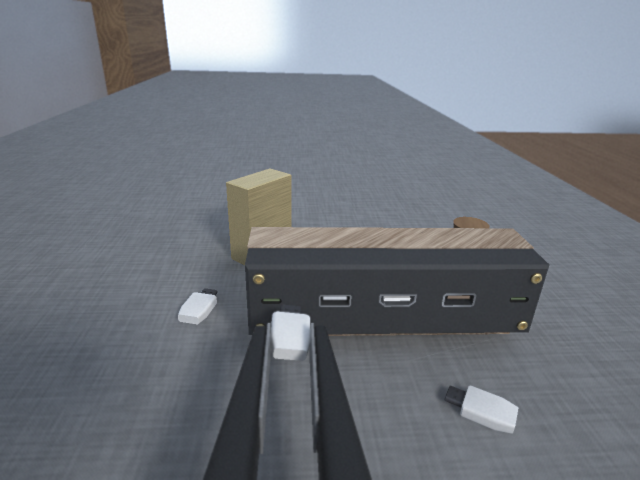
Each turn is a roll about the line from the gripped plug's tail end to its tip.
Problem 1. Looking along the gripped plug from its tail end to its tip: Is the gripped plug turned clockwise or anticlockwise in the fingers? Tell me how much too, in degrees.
6.6° clockwise

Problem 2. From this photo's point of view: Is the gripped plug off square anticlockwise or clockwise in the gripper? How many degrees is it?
6.6° clockwise
